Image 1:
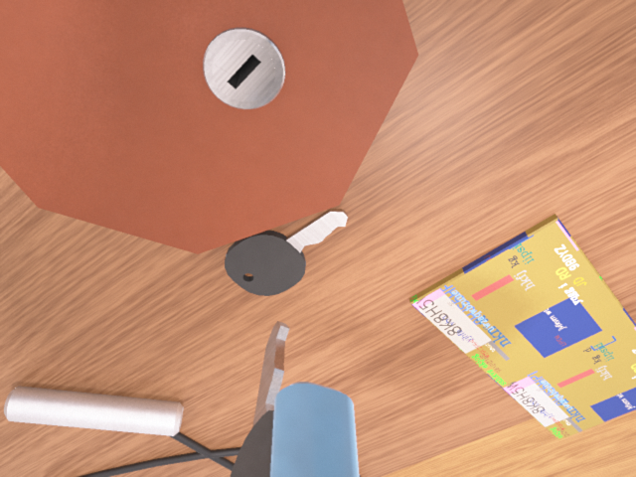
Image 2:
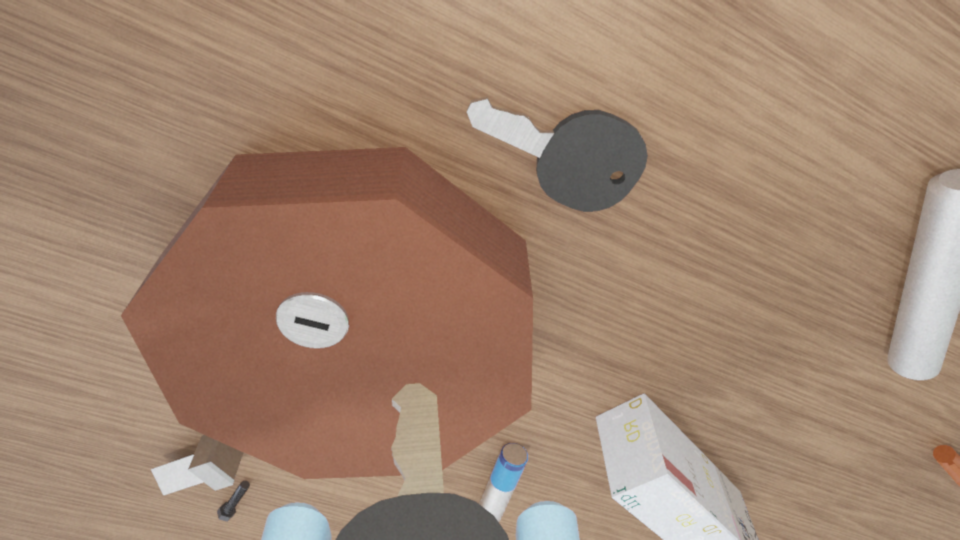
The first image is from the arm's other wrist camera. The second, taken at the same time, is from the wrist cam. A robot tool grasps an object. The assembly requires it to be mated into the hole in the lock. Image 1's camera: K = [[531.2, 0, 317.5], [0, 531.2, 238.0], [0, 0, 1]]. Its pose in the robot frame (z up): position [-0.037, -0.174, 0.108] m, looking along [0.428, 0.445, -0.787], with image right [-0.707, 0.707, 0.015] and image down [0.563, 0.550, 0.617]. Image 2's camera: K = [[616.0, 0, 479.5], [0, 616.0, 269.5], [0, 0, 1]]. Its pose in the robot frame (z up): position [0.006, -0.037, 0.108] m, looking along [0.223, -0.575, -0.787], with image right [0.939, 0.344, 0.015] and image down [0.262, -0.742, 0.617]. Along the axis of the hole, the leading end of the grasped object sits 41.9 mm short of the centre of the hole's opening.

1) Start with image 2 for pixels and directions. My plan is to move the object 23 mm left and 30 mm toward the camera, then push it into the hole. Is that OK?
Not yet. That move goes the wrong way. Swing the object's tail end 6.0 deg left, pivoting on its tip. Twist it 19.4 deg clockwise, as seen from its tail end. Shift the object 23 mm left and 30 mm away from the camera. Then guide it straight in.
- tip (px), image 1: (279, 325)
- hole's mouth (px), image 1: (243, 71)
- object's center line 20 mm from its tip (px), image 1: (266, 414)
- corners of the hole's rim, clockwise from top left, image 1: (252, 53), (261, 62), (235, 89), (226, 81)
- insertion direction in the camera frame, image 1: [-0.01, -0.62, 0.79]
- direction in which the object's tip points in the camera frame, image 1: [0.06, -0.67, 0.74]
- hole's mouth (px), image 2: (311, 323)
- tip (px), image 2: (413, 387)
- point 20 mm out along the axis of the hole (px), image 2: (294, 382)
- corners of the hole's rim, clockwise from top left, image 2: (295, 315), (330, 324), (328, 331), (293, 323)
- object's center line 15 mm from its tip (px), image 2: (416, 460)
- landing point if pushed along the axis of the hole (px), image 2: (425, 250)
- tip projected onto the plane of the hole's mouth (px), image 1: (286, 208)
